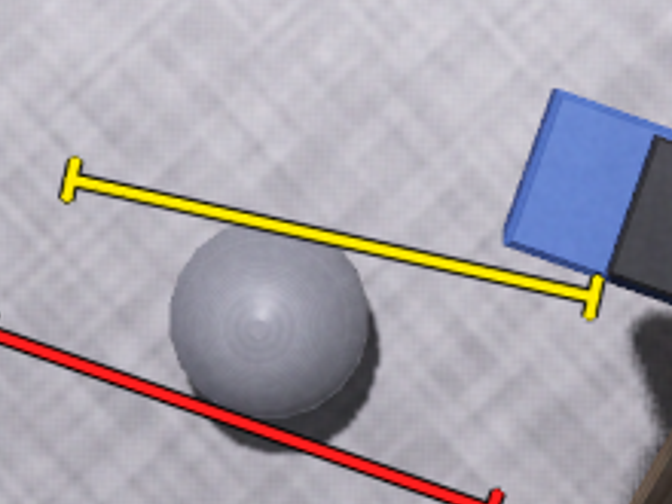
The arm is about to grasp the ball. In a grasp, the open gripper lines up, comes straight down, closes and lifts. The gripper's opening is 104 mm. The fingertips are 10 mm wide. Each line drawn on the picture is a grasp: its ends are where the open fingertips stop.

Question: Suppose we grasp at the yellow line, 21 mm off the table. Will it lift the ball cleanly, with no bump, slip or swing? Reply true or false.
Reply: false
